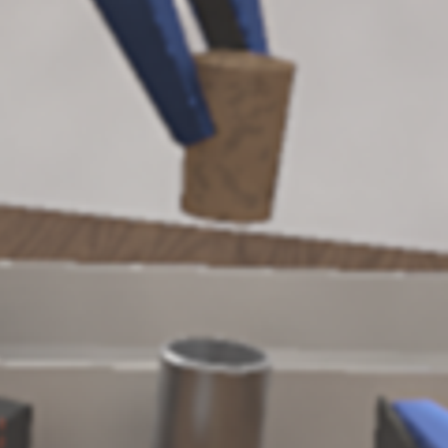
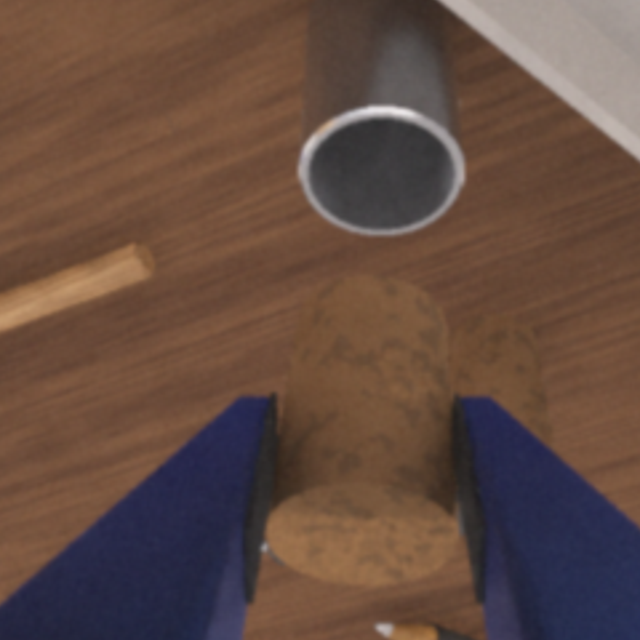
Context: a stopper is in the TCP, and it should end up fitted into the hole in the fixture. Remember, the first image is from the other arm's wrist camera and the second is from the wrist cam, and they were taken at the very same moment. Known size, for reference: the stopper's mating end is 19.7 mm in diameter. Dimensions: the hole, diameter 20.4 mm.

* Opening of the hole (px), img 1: [216, 352]
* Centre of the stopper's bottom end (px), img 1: [225, 213]
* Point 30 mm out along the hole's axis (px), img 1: [232, 206]
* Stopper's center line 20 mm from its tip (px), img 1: [236, 112]
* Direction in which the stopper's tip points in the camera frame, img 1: [-0.07, 0.94, 0.33]
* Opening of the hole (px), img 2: [381, 176]
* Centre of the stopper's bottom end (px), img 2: [371, 327]
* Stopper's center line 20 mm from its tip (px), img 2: [365, 460]
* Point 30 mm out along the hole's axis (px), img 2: [383, 338]
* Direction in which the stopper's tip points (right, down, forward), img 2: [0.02, -0.78, 0.63]
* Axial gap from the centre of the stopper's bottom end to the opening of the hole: 29 mm
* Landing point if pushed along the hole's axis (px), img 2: [371, 173]
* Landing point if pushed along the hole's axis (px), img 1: [210, 352]
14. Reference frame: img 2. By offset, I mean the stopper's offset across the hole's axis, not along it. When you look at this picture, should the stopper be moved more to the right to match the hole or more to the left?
right
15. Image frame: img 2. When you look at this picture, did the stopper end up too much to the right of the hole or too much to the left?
left
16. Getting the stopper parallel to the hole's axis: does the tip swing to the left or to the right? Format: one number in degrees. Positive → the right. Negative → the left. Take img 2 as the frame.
-2
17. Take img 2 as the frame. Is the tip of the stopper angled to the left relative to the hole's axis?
No
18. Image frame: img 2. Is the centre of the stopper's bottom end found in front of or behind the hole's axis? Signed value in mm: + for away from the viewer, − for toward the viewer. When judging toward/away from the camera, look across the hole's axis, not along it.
-1
